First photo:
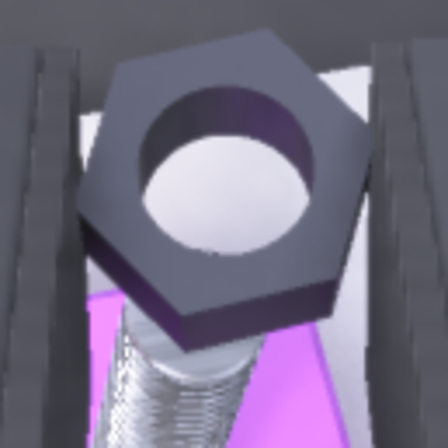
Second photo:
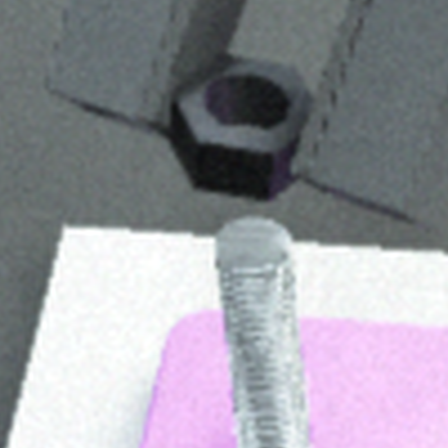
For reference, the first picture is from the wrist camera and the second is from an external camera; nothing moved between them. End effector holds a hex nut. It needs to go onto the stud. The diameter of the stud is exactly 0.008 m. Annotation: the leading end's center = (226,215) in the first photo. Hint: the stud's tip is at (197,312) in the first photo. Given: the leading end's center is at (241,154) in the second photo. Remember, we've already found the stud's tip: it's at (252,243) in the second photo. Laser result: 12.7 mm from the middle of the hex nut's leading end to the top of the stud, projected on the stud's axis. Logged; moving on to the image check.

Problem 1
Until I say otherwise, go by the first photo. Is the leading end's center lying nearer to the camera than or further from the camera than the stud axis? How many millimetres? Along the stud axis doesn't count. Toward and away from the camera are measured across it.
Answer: 0 mm
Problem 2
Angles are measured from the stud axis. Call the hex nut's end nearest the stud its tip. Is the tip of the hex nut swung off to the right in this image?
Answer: Yes.
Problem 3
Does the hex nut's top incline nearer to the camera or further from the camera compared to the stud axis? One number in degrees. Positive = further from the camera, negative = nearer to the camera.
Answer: -7
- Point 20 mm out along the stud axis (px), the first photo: (245,151)
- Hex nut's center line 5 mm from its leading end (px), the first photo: (226,181)
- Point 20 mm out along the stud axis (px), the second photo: (235,100)
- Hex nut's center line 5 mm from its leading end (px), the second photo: (245,116)
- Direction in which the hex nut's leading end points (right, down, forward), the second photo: [-0.16, 0.66, 0.73]
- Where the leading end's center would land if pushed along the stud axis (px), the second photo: (252,243)
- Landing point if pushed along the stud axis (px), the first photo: (197,312)
